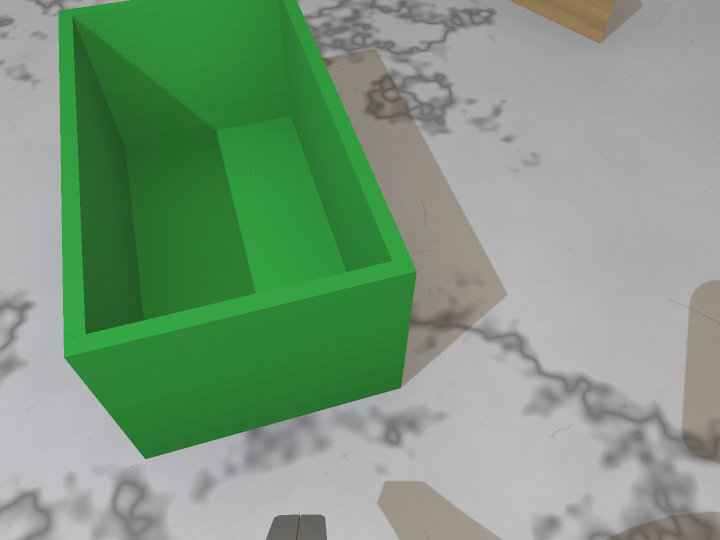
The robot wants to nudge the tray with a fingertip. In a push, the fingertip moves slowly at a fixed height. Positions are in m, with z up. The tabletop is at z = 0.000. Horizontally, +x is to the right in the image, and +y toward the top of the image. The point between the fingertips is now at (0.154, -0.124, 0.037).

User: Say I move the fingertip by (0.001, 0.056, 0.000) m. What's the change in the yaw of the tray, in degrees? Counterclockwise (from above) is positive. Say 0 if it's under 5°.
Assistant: 7

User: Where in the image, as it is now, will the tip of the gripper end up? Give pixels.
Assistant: (318, 278)

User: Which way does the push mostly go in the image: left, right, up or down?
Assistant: up
